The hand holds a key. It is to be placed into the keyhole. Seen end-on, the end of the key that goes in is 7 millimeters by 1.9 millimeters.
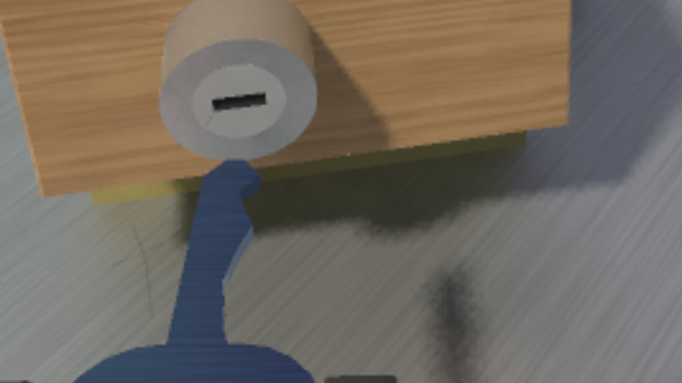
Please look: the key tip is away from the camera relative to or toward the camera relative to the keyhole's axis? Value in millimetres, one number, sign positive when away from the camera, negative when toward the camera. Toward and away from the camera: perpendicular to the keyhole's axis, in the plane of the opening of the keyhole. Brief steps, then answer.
Leading end at (235, 165), keyhole at (239, 101)
Gap along the axis ≈ 17.1 mm
Pushed straight in, it lands at (234, 73)
Its miss has a component of 28.9 px toward the camera
Scale that way ≈ 5.61 px/mm
Offset = 28.9 / 5.61 = 5.2 mm
Final answer: -5.2
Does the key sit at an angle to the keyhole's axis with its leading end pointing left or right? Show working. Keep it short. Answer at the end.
Leading end at (235, 165)
20 mm back along its center line: (212, 290)
If it were straight, that would be at (237, 302)
The difference has a component of 24.3 px left
At about 9.39 px/mm, that's 24.3 / 9.39 = 2.6 mm
Its rear end leans asin(2.6 / 20) = 7° that way, so its leading end points right
Final answer: right
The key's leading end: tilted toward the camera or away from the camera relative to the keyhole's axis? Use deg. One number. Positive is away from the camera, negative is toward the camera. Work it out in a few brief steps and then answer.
If it were straight, the key would be seen about 45° from end-on
It's seen about 40° from end-on
Its rear end leans 45 - 40 = 5° toward the camera, so its leading end points away from the camera
Final answer: 5
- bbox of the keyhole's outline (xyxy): [211, 92, 266, 111]
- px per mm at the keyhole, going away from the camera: 5.5
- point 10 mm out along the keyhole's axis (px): (240, 154)
